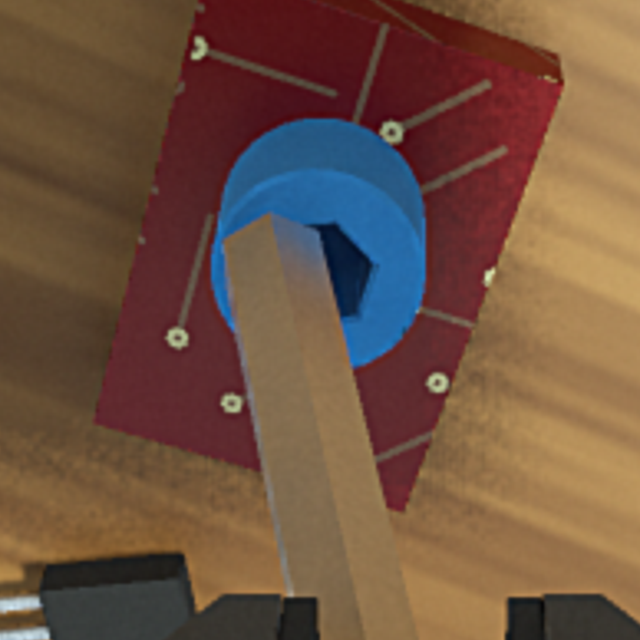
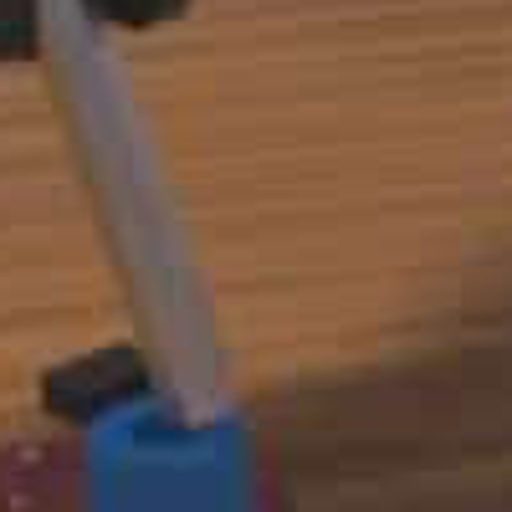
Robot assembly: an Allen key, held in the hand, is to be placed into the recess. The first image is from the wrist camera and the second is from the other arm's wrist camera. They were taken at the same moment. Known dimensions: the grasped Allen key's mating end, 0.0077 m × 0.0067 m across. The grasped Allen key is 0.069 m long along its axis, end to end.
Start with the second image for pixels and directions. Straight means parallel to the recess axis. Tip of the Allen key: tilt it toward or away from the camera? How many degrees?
Away, 5.8°

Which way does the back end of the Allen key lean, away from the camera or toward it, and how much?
Away from the camera, 5.8 degrees.

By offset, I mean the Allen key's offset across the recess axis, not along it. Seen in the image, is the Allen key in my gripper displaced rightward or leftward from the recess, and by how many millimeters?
Rightward, 3.9 mm

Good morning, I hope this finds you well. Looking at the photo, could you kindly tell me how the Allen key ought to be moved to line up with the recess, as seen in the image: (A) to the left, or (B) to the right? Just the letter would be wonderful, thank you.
A

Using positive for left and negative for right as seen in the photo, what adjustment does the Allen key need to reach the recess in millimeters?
+3.9 mm

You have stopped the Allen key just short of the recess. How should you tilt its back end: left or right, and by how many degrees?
Right, 17.3°

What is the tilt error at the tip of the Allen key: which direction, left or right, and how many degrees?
Right, 17.3°

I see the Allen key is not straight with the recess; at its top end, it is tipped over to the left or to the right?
It is tipped to the left.

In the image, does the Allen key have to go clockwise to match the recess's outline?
Yes.
